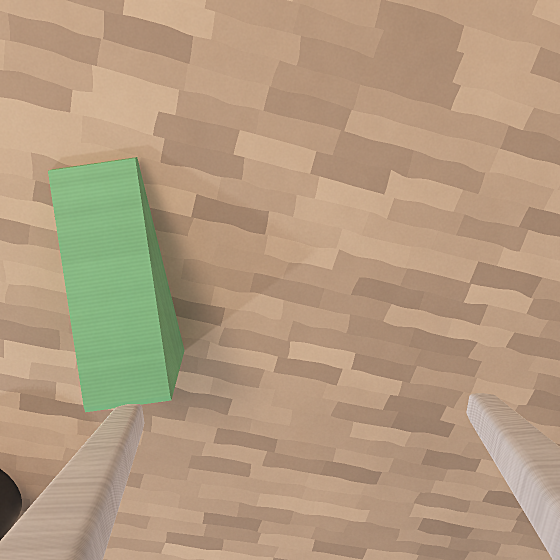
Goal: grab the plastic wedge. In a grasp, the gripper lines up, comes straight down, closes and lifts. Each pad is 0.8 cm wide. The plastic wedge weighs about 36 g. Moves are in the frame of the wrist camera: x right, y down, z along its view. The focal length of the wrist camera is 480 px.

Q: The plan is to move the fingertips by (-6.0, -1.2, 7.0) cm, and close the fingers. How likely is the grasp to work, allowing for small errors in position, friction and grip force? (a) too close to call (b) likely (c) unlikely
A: b

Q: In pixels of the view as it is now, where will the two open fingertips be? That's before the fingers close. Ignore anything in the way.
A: (33, 329) and (232, 324)

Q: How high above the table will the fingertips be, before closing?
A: 0.7 cm
